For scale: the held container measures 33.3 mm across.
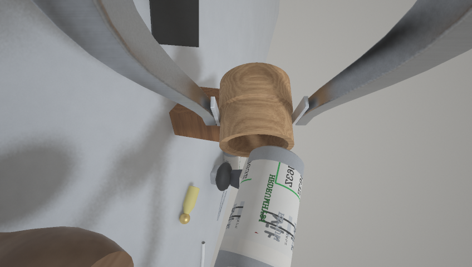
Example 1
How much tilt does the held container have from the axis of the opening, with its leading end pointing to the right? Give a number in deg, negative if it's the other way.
15

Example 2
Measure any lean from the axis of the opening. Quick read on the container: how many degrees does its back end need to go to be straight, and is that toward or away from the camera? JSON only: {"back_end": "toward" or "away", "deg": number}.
{"back_end": "away", "deg": 15}

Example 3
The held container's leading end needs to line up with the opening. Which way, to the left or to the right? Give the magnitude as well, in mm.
12.4 mm left

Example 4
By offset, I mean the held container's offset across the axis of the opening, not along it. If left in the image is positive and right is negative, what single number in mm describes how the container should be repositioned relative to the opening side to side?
+12.4 mm

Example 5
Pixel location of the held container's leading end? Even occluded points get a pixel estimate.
(276, 159)

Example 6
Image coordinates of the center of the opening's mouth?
(256, 146)

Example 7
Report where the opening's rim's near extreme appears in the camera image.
(254, 135)

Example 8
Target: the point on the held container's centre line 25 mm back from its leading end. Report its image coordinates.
(267, 198)

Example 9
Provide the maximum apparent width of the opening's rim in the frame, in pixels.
58

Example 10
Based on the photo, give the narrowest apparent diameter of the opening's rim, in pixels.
20

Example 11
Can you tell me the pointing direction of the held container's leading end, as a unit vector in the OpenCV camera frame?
[0.30, -0.77, 0.56]

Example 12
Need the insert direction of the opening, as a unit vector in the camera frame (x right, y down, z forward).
[0.01, -0.92, 0.40]

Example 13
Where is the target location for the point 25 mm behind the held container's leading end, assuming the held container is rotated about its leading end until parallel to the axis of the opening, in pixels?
(279, 202)

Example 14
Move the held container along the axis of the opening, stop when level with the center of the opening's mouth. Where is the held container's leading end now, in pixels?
(275, 144)
